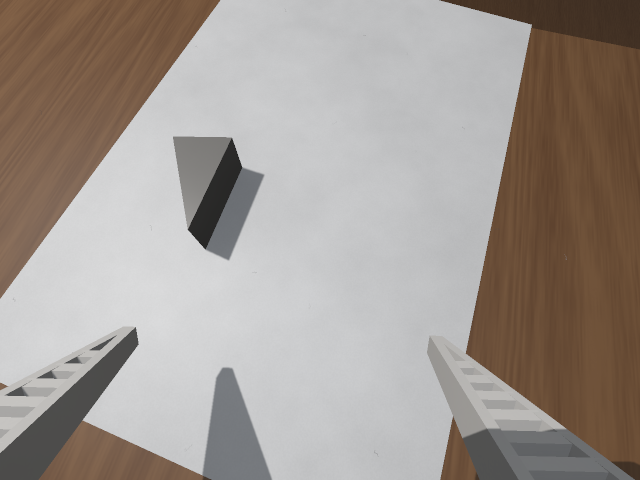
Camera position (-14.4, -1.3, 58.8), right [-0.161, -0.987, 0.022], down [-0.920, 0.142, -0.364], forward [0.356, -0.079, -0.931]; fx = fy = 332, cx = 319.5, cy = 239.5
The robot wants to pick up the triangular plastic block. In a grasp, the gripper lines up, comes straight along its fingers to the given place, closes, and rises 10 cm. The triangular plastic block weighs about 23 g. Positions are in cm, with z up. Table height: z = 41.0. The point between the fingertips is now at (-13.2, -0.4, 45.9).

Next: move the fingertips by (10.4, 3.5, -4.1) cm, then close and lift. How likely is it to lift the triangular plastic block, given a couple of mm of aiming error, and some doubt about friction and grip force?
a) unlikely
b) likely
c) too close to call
b
